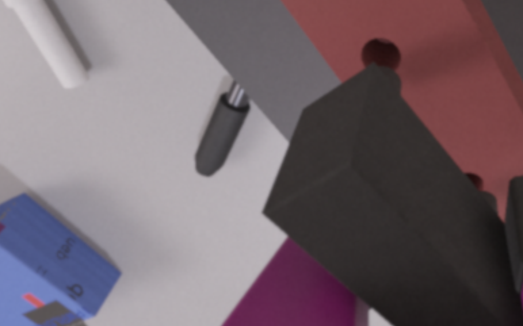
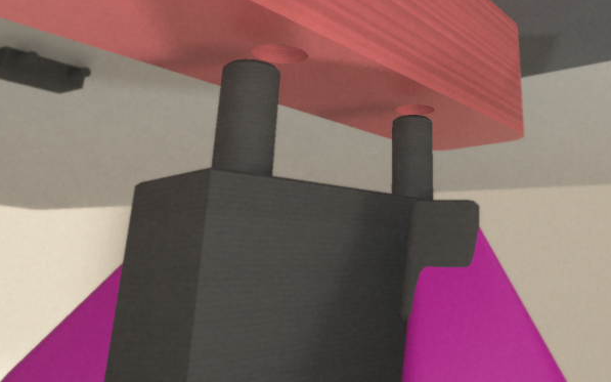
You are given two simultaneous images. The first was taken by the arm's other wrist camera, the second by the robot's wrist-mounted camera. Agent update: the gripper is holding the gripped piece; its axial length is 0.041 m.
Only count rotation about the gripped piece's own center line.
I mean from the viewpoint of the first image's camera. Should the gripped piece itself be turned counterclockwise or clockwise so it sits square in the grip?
Clockwise
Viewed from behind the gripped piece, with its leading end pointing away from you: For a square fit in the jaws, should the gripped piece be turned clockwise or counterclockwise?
Clockwise
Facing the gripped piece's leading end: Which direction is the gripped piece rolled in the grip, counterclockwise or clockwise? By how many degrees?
Clockwise, 32 deg
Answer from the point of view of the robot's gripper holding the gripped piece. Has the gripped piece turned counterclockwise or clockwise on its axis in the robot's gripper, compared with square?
Counterclockwise
